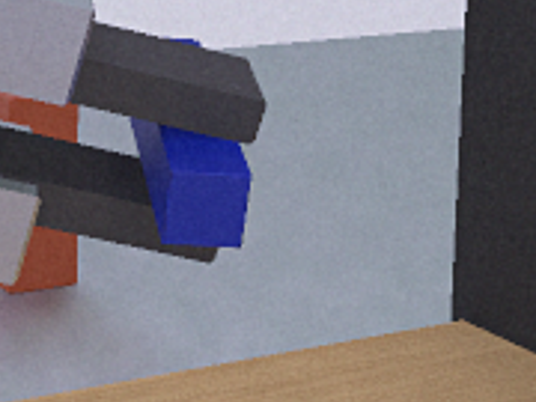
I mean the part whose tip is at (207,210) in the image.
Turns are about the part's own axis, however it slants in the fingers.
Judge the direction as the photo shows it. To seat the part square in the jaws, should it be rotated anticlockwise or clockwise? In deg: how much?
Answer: Clockwise, 10.1°
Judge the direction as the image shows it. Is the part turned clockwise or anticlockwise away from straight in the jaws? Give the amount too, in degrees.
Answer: Anticlockwise, 10.1°
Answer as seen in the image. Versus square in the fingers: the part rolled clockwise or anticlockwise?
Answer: Anticlockwise
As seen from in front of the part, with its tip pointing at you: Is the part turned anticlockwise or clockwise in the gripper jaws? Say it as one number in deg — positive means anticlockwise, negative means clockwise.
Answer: 10.1
